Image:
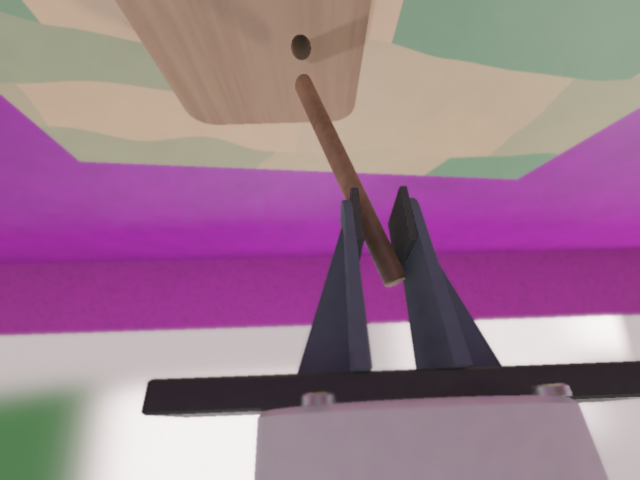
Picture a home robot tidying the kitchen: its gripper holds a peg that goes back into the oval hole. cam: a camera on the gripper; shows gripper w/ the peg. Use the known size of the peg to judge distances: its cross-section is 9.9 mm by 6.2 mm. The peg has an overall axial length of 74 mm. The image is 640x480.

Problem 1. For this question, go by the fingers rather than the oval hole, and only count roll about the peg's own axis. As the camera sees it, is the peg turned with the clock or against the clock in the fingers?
against
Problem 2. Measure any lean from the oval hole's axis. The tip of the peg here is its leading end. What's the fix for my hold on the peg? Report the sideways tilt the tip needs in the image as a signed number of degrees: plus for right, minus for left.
19°
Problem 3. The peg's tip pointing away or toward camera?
away
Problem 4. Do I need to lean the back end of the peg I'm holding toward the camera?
No.
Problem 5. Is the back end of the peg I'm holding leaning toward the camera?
Yes.
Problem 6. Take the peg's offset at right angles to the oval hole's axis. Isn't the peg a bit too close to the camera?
No
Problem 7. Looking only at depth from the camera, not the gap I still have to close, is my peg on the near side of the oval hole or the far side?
It's on the far side.
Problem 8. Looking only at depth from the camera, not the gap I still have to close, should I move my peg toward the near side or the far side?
Toward the near side.
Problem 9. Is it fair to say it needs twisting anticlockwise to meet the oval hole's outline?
No
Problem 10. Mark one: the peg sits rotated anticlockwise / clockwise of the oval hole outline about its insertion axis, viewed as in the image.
anticlockwise
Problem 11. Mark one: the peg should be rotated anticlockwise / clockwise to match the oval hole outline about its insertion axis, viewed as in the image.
clockwise
